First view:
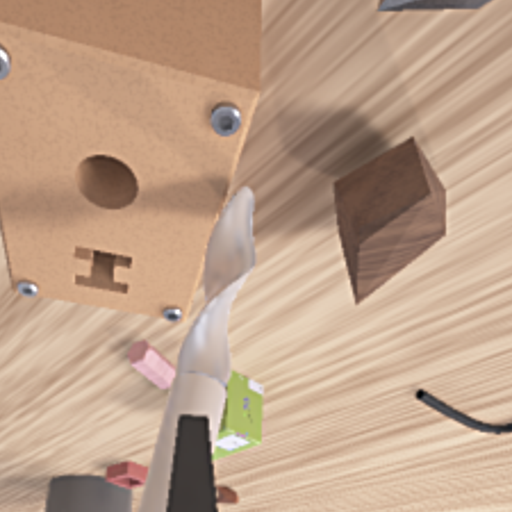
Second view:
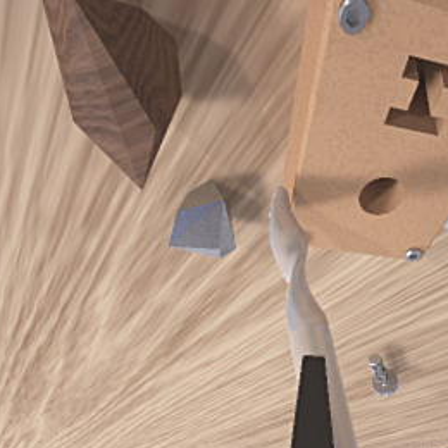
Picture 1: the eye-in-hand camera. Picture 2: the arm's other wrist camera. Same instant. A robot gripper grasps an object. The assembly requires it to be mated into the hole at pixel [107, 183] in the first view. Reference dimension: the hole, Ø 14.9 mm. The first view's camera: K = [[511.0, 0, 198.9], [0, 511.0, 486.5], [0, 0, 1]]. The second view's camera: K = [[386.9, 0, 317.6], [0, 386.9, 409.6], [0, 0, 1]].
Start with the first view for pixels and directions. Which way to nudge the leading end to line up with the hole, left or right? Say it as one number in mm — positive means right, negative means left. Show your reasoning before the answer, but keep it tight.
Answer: Leading end at (242, 207), hole at (107, 183)
Gap along the axis ≈ 3.4 mm
Pushed straight in, it lands at (243, 196)
Its miss has a component of 136.9 px right
Scale that way ≈ 4.2 px/mm
Offset = 136.9 / 4.2 = 32.6 mm
Answer: -32.6
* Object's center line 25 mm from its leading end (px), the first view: (222, 293)
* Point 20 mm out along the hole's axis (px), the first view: (97, 251)
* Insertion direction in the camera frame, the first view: [0.05, -0.95, 0.31]
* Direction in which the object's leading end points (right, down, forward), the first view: [0.21, -0.93, 0.29]
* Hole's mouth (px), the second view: (381, 197)
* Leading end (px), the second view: (281, 202)
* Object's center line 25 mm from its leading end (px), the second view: (295, 265)
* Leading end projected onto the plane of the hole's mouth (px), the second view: (281, 193)

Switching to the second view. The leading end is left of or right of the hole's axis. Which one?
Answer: Left

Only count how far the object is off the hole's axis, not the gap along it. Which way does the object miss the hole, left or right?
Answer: left
